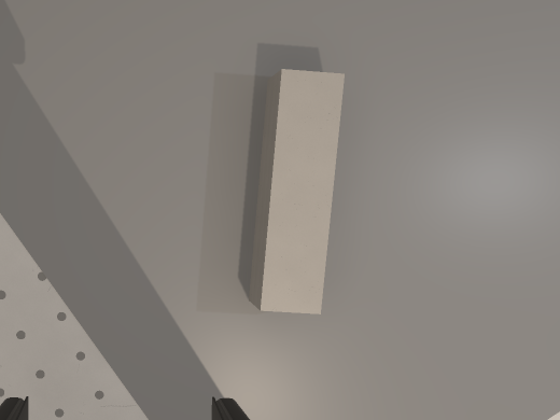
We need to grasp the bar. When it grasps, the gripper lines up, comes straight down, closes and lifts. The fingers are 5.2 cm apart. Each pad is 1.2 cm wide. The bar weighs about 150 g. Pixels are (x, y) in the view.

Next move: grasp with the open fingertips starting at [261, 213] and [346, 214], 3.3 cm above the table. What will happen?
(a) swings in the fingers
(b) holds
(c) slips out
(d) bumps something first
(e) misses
e
